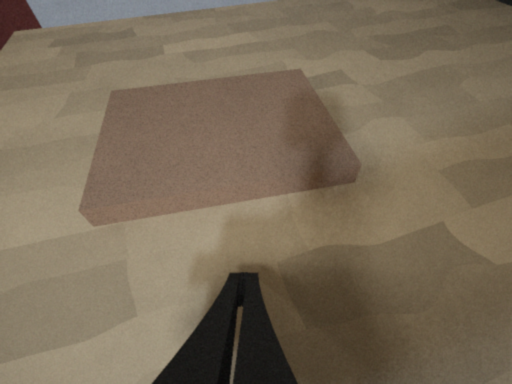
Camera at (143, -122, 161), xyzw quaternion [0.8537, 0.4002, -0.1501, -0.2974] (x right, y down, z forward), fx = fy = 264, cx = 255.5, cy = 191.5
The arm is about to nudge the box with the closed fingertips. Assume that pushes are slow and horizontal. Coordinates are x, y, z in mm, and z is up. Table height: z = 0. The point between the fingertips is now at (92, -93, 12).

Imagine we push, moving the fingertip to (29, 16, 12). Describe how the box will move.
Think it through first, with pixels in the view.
The push goes from (244, 276) to (299, 141).
In the view, it goes mostly up.
The center of mass is at (218, 131).
The push's line passes right of the center of mass.
Pushing up, right of the center of mass, turns it counterclockwise.
Answer: It slides, and turns counterclockwise by about 20° (seen from above).
